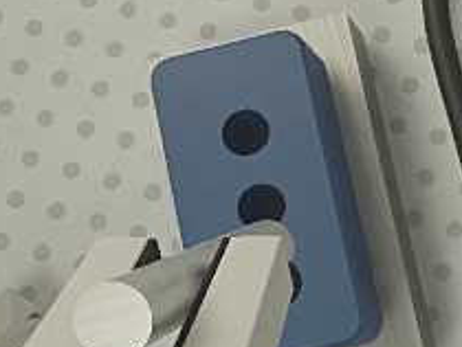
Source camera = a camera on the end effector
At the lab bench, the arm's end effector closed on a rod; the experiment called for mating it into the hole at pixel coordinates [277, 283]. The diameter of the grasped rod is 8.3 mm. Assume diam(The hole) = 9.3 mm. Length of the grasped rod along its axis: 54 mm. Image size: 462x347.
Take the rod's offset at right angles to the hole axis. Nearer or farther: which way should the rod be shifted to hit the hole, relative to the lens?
Farther
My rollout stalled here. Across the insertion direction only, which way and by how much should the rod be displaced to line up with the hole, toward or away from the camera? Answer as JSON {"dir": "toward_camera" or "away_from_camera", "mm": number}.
{"dir": "away_from_camera", "mm": 9.5}
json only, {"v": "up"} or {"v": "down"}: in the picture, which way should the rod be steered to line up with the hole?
{"v": "down"}
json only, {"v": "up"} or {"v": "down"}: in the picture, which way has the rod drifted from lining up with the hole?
{"v": "up"}
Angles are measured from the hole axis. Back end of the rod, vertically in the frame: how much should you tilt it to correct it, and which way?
13°, up
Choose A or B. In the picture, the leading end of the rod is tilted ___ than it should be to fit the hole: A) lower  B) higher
B
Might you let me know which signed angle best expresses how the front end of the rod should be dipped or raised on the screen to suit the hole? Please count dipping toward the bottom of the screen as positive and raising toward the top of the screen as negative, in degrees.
+13°
